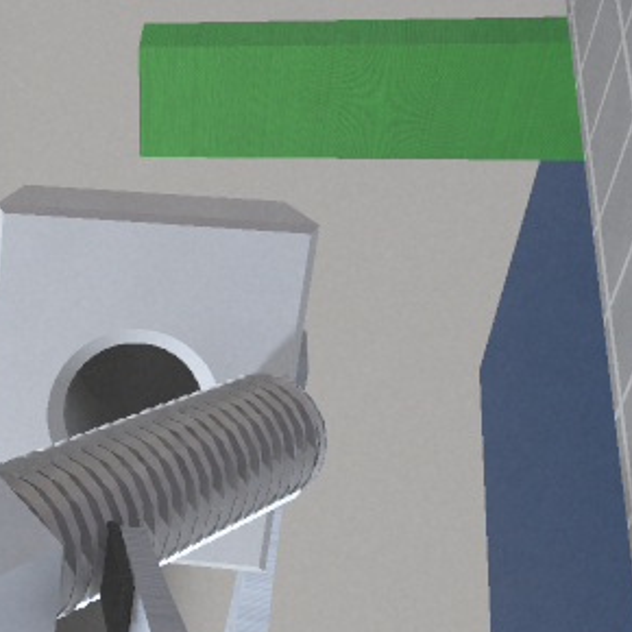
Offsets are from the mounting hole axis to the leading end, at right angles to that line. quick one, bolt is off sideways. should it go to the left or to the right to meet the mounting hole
to the left

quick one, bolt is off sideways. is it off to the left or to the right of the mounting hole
to the right

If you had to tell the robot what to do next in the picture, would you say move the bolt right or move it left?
I'd say move it left.

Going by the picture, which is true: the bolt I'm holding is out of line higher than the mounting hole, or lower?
lower

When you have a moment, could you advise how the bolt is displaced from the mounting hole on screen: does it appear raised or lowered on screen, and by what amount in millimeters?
Lowered, 0.6 mm

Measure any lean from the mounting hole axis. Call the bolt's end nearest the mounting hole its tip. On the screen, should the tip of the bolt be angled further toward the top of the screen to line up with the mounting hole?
No

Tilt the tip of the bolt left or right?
Left
